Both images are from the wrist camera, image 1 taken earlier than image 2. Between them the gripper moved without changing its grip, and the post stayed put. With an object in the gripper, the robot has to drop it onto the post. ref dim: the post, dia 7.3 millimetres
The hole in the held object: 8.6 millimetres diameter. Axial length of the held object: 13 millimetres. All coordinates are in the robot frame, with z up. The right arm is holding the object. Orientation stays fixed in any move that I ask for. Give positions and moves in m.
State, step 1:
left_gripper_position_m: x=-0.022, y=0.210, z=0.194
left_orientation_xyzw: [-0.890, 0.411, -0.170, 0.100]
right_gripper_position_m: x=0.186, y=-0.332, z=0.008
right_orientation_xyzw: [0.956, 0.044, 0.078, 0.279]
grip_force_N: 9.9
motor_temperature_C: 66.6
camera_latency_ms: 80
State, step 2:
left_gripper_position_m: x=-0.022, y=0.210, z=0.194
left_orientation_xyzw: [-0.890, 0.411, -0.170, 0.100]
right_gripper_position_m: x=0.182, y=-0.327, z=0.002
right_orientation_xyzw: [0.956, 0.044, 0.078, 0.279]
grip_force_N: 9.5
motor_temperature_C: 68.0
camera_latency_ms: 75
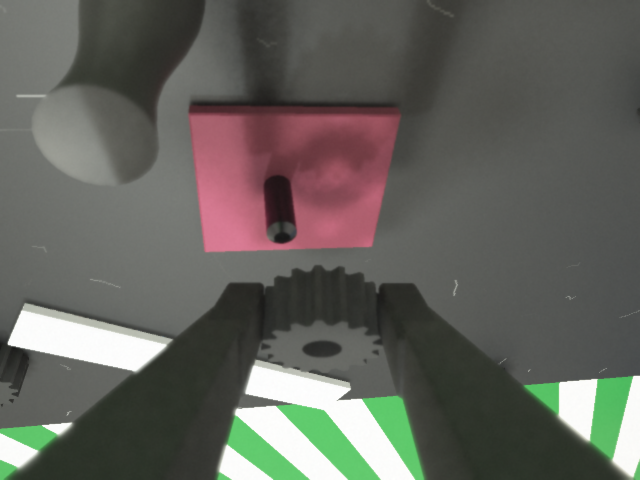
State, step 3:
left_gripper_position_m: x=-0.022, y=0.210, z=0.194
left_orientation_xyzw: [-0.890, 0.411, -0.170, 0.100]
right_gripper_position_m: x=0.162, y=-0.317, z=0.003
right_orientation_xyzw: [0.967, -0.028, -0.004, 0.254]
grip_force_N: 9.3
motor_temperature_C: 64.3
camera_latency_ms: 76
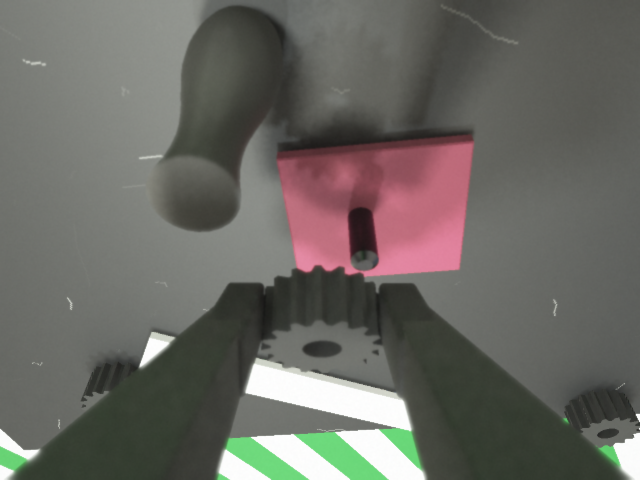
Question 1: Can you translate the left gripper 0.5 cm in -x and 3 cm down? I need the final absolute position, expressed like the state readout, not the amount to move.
x=-0.027, y=0.210, z=0.164

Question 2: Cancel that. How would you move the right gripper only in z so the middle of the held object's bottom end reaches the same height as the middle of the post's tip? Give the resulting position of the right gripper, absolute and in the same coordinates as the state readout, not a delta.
x=0.162, y=-0.317, z=-0.010
